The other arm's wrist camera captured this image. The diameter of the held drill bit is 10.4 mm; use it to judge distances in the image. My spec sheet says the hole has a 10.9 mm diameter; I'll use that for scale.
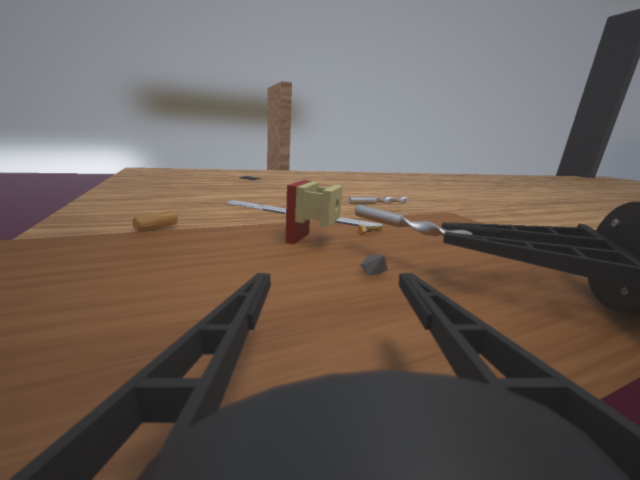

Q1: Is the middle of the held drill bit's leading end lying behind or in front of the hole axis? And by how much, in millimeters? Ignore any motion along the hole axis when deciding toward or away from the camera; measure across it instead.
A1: Unclear from this view: probably between 3 mm in front and 11 mm behind. I'd look again from closer, or from another side.

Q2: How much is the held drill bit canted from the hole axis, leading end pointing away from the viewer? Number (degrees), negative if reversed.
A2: +17.9

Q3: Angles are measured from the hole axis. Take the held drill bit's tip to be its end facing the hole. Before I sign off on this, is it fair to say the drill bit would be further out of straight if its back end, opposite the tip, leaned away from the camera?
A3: No

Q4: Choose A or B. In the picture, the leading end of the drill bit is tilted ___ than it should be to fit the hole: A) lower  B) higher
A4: B
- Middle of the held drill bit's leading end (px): (357, 210)
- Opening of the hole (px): (337, 205)
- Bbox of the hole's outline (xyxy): [335, 199, 338, 211]
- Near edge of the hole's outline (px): (335, 204)
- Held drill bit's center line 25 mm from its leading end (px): (383, 216)
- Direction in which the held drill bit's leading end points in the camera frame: [-0.78, -0.28, 0.57]
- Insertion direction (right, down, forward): [-0.94, -0.18, 0.31]
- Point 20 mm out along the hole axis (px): (359, 208)
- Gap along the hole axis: 19 mm
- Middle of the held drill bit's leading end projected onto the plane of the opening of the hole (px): (336, 206)
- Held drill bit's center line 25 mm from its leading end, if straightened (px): (386, 214)
